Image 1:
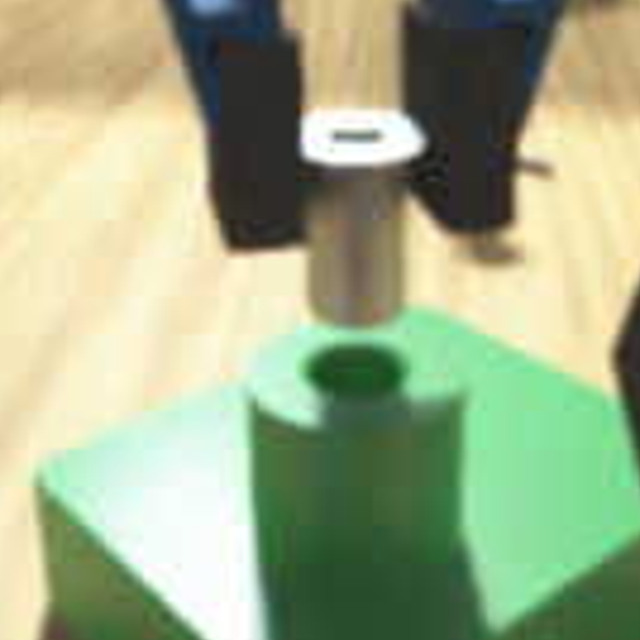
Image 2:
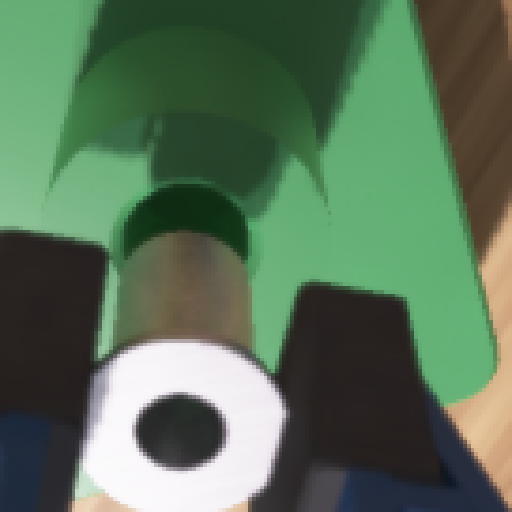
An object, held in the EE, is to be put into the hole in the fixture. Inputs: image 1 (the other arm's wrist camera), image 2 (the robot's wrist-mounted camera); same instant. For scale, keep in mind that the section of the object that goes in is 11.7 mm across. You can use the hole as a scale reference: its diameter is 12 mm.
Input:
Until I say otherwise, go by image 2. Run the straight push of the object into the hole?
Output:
Yes. It's lined up and straight, so guide it straight in.
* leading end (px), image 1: (356, 307)
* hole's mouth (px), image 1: (356, 368)
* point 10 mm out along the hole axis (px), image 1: (356, 294)
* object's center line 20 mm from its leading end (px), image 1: (356, 148)
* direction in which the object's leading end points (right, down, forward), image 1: [0.00, 0.93, 0.37]
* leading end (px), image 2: (184, 292)
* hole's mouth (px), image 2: (186, 247)
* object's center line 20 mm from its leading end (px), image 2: (180, 421)
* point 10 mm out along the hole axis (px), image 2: (184, 301)
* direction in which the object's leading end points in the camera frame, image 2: [-0.02, -0.50, 0.87]
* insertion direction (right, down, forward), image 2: [-0.02, -0.50, 0.87]
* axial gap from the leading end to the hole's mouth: 8.2 mm
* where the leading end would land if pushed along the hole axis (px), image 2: (186, 248)
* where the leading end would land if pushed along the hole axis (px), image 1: (356, 368)
